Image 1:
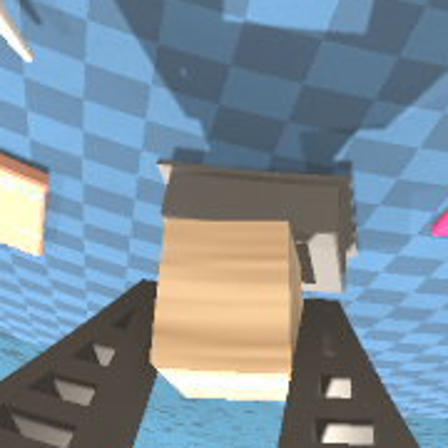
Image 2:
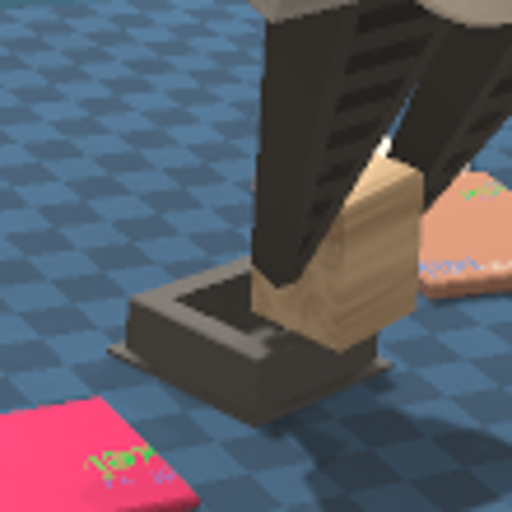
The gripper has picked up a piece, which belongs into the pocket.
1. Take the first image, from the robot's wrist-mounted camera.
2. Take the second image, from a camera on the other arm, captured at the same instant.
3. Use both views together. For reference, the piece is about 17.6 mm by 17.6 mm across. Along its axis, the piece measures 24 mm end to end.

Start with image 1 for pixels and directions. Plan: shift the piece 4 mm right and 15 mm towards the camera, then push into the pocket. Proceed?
No. That move goes the wrong way. Swing the piece's rear end 6° left, pivoting on its leading end. Shift the piece 4 mm right and 15 mm away from the camera. Then guide it straight in.
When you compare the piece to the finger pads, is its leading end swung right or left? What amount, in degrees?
6° left
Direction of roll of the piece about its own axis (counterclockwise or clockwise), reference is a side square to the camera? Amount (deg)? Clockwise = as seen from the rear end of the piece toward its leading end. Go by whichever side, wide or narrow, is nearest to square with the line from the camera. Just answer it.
11° counterclockwise
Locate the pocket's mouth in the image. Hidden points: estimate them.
(257, 261)
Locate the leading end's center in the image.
(236, 243)
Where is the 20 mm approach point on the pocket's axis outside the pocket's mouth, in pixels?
(243, 365)
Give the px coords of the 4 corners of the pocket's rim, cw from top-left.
(193, 232), (307, 244), (316, 283), (214, 274)
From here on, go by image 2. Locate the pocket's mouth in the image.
(255, 303)
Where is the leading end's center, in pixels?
(334, 313)
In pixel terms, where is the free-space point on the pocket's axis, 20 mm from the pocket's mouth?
(264, 183)
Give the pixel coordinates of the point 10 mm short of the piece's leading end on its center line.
(336, 254)
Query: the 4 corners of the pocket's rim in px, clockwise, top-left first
(170, 298), (253, 269), (338, 308), (257, 339)
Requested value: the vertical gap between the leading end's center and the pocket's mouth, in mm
4
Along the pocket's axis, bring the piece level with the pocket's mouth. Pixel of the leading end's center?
(332, 336)
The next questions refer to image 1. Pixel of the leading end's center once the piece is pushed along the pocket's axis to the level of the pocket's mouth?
(240, 222)
